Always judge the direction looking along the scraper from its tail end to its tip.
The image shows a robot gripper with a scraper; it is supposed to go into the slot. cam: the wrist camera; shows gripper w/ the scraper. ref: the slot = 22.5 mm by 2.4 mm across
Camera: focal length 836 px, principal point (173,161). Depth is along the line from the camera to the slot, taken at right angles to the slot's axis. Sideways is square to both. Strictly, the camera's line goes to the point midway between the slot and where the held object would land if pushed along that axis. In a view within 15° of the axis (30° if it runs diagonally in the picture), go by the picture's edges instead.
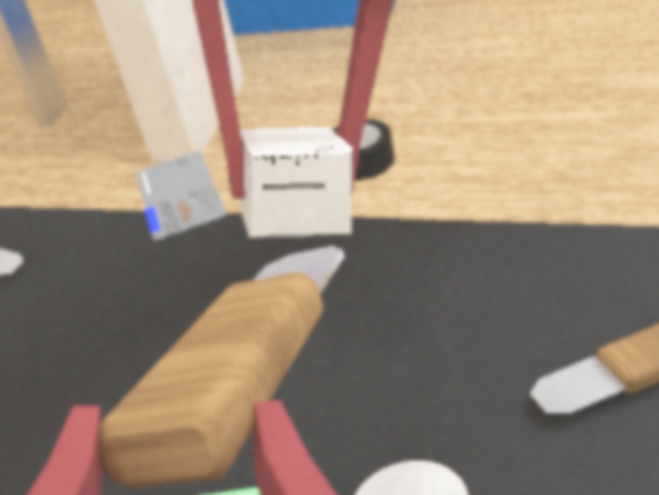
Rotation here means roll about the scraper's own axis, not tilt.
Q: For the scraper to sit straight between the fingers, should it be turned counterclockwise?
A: no
